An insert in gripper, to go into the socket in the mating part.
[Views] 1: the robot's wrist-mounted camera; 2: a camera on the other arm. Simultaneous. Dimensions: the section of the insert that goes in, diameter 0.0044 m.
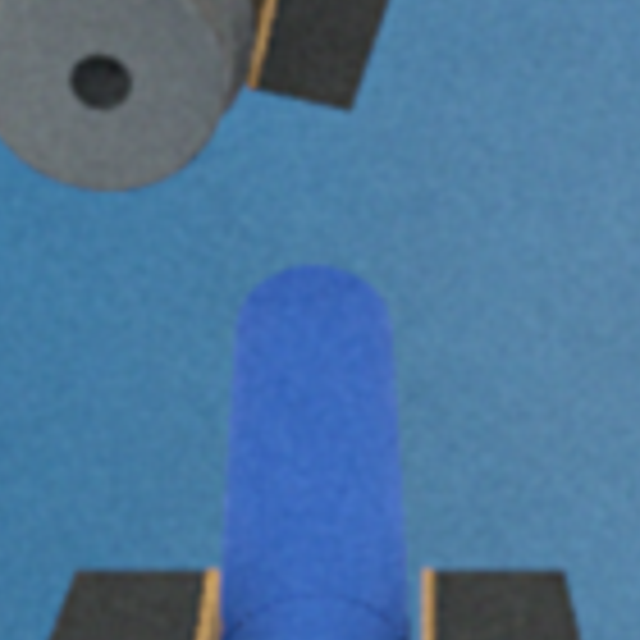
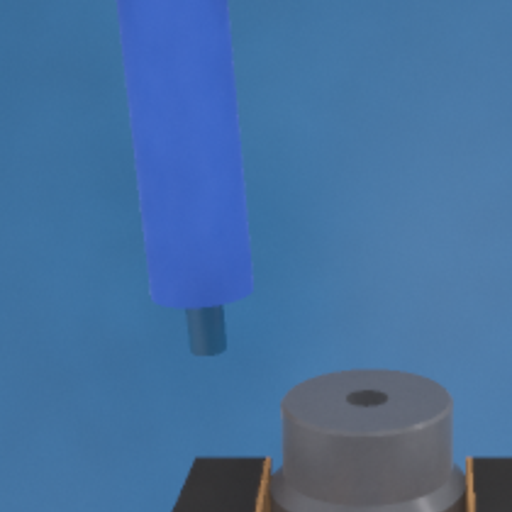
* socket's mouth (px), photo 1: [100, 82]
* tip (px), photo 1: [313, 288]
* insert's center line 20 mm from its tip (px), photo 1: [314, 425]
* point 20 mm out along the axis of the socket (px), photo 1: [62, 202]
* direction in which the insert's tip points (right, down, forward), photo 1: [-0.06, -0.46, 0.89]
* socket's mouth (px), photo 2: [367, 398]
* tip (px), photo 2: [208, 350]
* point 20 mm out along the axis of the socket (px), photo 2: [364, 218]
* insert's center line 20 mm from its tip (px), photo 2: [191, 183]
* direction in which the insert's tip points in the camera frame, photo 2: [0.04, 0.95, 0.31]
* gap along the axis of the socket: 0.9 mm
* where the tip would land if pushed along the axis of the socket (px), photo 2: [209, 357]
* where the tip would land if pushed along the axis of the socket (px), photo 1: [314, 282]

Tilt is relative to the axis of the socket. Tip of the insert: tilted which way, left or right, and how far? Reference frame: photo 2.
3° to the right

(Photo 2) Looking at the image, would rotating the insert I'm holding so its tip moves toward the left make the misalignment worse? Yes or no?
No

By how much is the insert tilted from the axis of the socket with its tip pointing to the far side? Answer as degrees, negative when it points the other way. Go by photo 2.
0

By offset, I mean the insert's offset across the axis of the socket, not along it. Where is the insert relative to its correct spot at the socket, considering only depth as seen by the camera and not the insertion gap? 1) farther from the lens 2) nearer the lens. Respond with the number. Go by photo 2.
1

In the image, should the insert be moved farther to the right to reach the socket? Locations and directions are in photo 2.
Yes

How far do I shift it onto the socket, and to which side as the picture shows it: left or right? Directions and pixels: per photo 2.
17.5 mm to the right

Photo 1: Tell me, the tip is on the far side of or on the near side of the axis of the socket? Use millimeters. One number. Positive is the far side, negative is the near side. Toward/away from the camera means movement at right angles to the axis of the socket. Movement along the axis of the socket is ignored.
13.3
